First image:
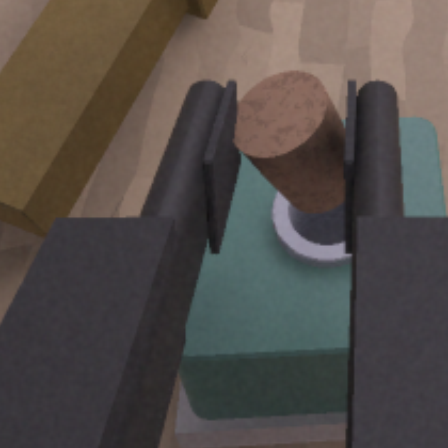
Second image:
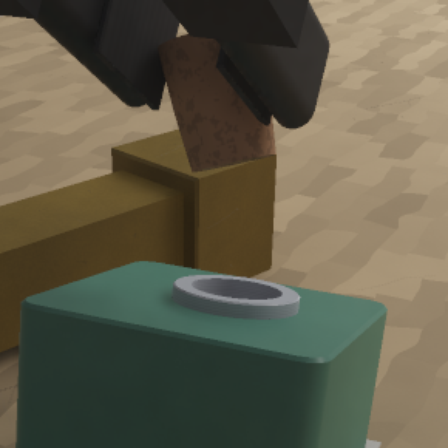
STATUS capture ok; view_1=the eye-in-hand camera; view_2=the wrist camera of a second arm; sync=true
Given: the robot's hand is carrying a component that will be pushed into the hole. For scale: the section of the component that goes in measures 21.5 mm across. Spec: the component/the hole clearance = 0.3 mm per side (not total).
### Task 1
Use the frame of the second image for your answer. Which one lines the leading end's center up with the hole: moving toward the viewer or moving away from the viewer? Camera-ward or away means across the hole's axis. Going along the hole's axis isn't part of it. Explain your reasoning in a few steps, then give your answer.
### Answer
The second image: leading end at (234, 163), hole at (236, 288)
The first image: leading end at (322, 177), hole at (328, 207)
Let g be the gap along the axis, d the offset away from the second image's camera, and s the offset to the right in the second image
s ≈ -3.7 mm
In the second image it looks 27.2 mm out along the axis: 0.98 g + 0.2 d = 27.2
In the first image it looks 7.1 mm out along the axis: 0.52 g + 0.82 d + 0.24 s = 7.1
Solving: g = 29.6 mm, d = -9.0 mm
Answer: Away

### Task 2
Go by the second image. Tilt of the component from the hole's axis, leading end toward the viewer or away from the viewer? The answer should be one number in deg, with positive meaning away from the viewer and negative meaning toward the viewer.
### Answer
-7

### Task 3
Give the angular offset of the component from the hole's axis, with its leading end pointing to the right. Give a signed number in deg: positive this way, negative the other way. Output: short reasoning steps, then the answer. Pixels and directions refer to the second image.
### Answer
Leading end at (234, 163)
20 mm back along its center line: (215, 69)
If it were straight, that would be at (244, 67)
The difference has a component of 28.5 px to the left
At about 4.63 px/mm, that's 28.5 / 4.63 = 6.2 mm
Its back end leans asin(6.2 / 20) = 18° that way, so its leading end points to the right
Answer: +18
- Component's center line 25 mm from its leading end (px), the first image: (281, 116)
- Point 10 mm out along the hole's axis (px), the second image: (241, 246)
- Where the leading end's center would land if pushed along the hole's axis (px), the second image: (220, 294)
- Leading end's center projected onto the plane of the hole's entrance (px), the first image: (326, 240)

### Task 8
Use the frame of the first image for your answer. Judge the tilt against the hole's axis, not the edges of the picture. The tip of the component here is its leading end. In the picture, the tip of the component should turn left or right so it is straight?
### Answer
left

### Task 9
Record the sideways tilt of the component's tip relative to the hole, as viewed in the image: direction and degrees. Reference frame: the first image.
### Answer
Right, 19°
